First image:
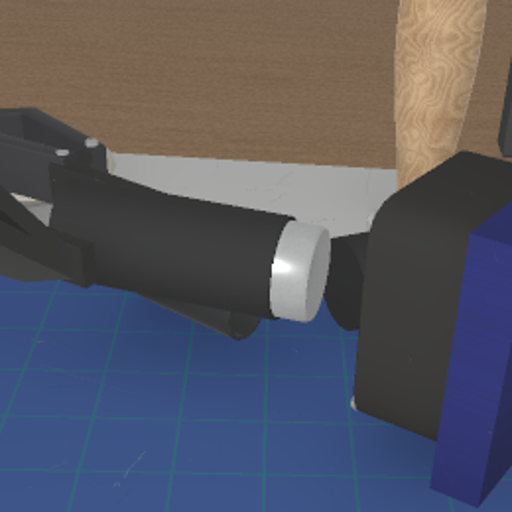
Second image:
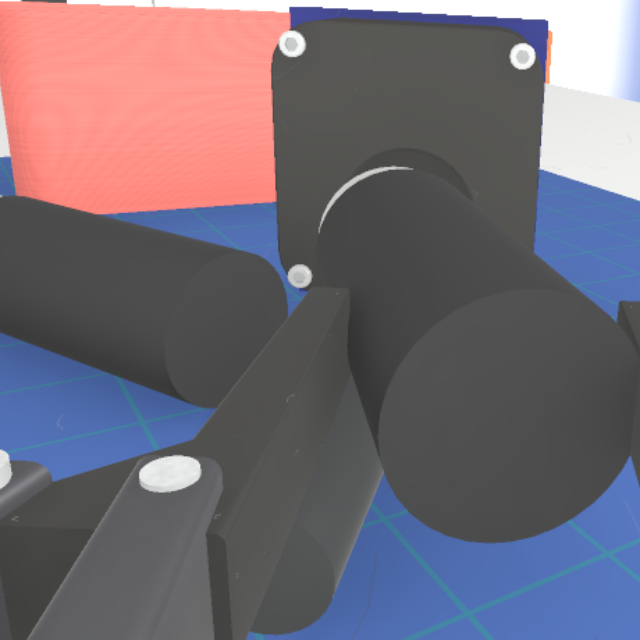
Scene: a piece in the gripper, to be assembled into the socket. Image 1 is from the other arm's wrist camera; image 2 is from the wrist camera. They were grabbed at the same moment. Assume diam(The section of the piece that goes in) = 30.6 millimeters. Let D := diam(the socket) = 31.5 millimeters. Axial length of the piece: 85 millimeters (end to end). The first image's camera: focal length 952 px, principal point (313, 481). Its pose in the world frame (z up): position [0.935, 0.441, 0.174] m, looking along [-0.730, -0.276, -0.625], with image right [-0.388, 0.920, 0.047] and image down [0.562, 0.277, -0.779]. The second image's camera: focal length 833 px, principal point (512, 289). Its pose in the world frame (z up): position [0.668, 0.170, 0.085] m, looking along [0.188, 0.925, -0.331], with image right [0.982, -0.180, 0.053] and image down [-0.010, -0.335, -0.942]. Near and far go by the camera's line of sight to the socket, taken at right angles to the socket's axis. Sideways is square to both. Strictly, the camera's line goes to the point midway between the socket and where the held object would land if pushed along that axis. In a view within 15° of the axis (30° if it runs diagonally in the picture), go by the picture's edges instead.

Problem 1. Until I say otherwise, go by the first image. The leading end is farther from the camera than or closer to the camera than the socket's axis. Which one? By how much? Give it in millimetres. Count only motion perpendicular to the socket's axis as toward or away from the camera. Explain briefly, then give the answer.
The first image: leading end at (318, 275), socket at (407, 315)
The second image: leading end at (391, 237), socket at (407, 215)
Let g be the gap along the axis, d the offset away from the first image's camera, and s the offset downward in the first image
s ≈ -3.1 mm
In the first image it looks 31.1 mm out along the axis: 0.93 g - 0.37 d = 31.1
In the second image it looks 5.6 mm out along the axis: 0.27 g + 0.75 d + 0.6 s = 5.6
Solving: g = 32.7 mm, d = -1.8 mm
=> closer, 1.8 mm

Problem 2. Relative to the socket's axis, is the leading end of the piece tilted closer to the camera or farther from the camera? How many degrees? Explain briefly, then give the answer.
Leading end at (318, 275)
50 mm back along its center line: (171, 247)
If it were straight, that would be at (193, 233)
The difference has a component of 23.1 px closer to the camera
At about 1.77 px/mm, that's 23.1 / 1.77 = 13.1 mm
Its rear end leans asin(13.1 / 50) = 15° that way, so its leading end points farther from the camera
=> farther, 15°
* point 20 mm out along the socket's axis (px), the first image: (351, 297)
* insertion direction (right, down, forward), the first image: [0.84, 0.37, -0.39]
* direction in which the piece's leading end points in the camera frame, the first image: [0.96, 0.22, -0.17]
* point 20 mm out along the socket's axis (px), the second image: (398, 237)
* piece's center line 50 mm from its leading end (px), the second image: (447, 319)
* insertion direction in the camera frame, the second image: [-0.01, -0.33, 0.94]
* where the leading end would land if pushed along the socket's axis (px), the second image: (407, 201)
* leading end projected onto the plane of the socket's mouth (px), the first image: (409, 305)
